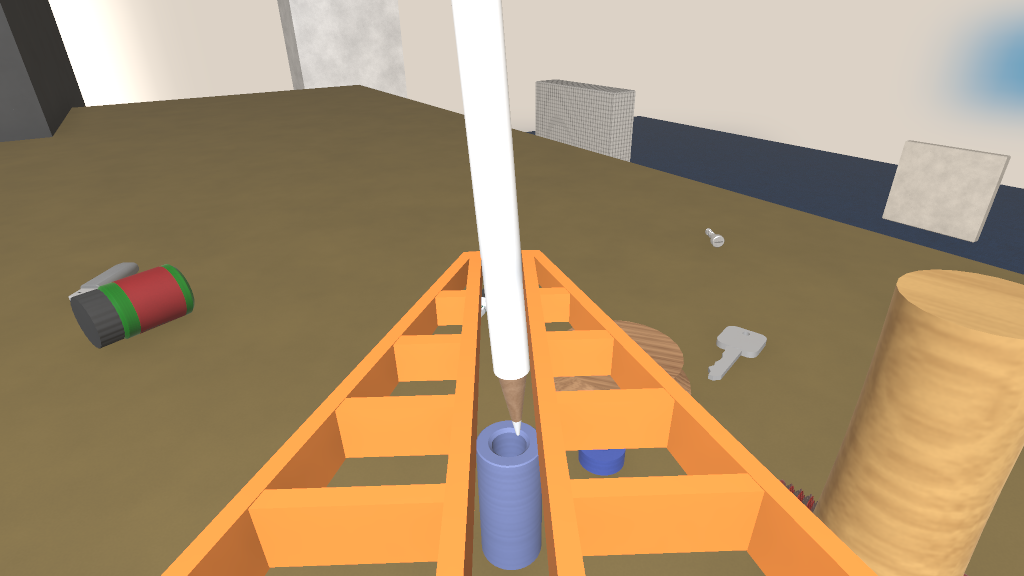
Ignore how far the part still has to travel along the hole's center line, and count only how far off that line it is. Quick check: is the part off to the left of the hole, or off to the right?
It's off to the right.
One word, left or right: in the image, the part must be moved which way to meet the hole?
left
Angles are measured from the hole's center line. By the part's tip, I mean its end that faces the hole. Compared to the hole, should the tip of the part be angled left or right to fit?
Left.
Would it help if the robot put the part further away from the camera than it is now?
Yes
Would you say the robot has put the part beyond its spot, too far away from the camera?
No
